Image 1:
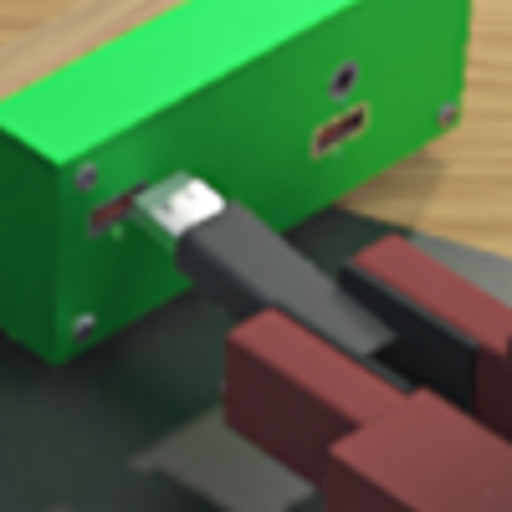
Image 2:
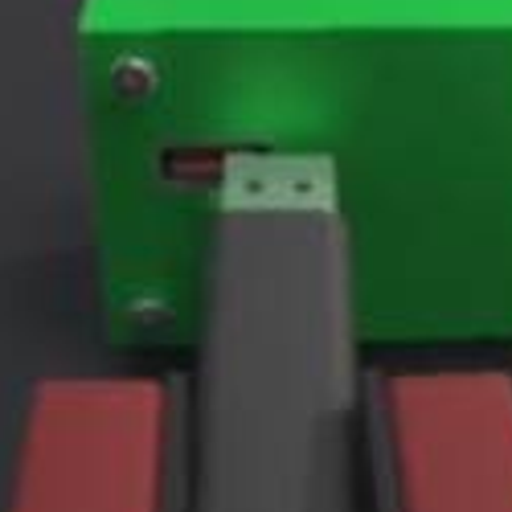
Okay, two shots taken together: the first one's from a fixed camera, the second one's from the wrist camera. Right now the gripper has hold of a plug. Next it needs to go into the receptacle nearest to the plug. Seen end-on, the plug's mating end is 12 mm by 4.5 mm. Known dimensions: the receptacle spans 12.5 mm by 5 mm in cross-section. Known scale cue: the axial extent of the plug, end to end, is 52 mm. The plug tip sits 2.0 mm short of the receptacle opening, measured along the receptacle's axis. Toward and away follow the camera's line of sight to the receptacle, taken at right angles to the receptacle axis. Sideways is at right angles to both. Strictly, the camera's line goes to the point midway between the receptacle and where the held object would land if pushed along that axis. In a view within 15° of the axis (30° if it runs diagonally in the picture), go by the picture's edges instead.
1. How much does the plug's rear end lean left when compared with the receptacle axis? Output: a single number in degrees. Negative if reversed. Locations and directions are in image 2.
+2
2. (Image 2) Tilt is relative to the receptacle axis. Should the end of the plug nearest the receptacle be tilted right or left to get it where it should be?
left
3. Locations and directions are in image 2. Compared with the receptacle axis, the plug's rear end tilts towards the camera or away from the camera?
away
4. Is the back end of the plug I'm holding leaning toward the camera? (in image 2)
No.
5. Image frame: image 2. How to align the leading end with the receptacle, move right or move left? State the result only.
left
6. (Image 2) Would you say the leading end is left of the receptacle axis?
no
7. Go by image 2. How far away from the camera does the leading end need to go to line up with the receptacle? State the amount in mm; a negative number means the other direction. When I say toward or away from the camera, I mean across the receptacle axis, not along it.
+0.6
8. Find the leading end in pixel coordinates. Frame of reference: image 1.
(156, 193)
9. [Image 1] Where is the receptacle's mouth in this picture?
(118, 208)
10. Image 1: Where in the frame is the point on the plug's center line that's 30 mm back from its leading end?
(275, 294)
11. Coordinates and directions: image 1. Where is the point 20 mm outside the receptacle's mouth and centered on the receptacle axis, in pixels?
(200, 263)
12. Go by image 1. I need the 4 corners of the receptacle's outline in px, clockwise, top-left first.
(92, 212), (144, 182), (143, 205), (91, 234)
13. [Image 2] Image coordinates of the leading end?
(278, 168)
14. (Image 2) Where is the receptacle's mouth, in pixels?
(214, 164)
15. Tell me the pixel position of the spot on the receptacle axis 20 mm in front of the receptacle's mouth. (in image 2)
(212, 274)
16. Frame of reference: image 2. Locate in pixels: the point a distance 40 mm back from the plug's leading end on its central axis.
(274, 463)
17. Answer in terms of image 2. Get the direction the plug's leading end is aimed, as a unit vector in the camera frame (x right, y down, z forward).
[0.03, -0.61, 0.79]
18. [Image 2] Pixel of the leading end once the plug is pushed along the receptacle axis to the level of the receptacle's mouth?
(278, 159)
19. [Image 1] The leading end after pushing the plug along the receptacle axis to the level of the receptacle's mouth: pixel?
(148, 188)
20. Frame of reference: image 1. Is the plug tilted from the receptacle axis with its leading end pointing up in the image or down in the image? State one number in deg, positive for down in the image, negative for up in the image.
-6
